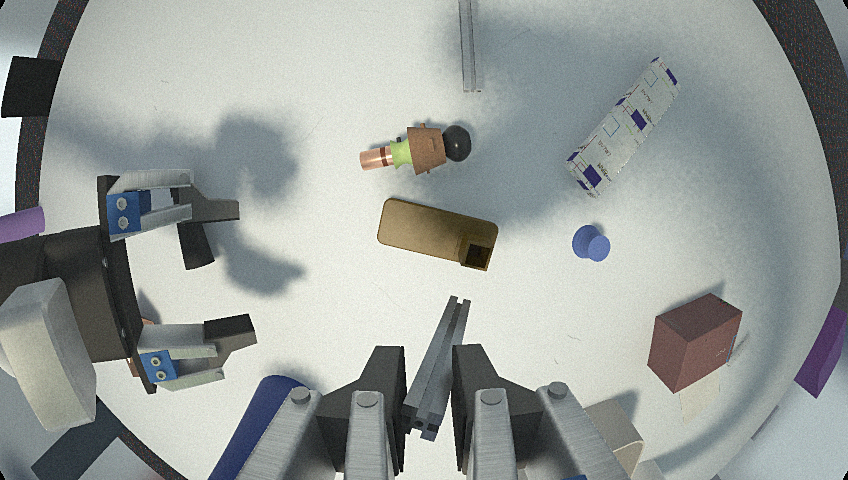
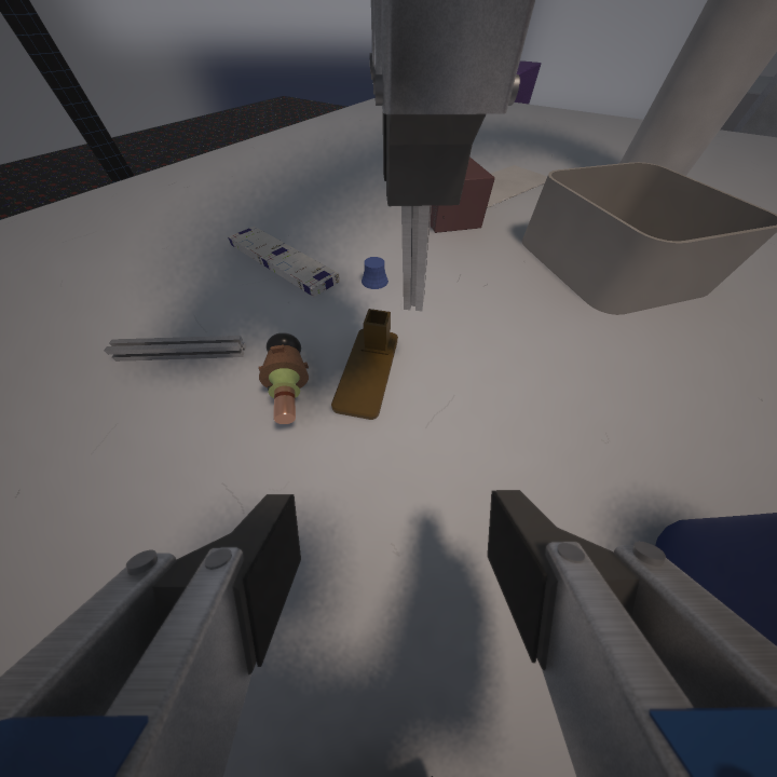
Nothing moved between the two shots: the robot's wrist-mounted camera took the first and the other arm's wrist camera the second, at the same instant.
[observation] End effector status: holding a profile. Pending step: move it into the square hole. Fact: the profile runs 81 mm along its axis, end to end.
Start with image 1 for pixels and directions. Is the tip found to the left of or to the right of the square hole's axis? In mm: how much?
Left, 16.4 mm
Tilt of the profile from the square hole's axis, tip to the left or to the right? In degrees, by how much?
Right, 9°
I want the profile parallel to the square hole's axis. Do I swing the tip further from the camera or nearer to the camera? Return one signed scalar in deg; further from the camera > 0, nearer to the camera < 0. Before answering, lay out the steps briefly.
Tip at (458, 307)
50 mm back along its center line: (440, 361)
If it were straight, that would be at (469, 373)
The difference has a component of 16.7 px nearer to the camera
At about 2.36 px/mm, that's 16.7 / 2.36 = 7.1 mm
Its rear end leans asin(7.1 / 50) = 8° that way, so its tip points further from the camera
So: -8
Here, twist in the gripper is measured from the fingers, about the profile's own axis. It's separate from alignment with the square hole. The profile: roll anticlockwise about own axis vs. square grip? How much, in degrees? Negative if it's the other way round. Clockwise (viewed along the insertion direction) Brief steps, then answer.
Across its tip, its midline runs from (448, 304) to (468, 310)
Square in the fingers, that would run from (447, 306) to (468, 307)
So it's rolled about 14° clockwise
So: -14
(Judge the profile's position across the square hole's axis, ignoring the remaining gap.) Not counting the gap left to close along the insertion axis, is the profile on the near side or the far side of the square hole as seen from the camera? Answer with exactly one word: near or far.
far
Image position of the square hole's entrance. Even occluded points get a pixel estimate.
(477, 256)
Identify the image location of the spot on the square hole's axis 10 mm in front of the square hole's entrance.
(480, 262)
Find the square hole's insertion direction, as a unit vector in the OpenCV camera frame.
[0.03, -0.23, 0.97]
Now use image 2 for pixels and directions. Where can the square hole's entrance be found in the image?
(377, 317)
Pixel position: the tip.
(414, 303)
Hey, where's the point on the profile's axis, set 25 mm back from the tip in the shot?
(415, 265)
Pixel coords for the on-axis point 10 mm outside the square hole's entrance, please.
(376, 303)
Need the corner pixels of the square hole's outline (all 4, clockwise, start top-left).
(370, 310), (388, 312), (384, 324), (366, 321)
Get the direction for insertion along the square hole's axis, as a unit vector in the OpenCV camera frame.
[-0.02, 0.58, 0.81]
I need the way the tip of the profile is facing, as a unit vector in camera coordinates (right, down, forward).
[0.06, 0.41, 0.91]
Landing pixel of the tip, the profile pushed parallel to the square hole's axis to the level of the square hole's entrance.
(411, 328)
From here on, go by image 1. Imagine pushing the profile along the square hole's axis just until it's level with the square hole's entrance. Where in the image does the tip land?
(455, 292)
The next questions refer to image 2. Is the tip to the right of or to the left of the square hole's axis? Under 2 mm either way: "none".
Right
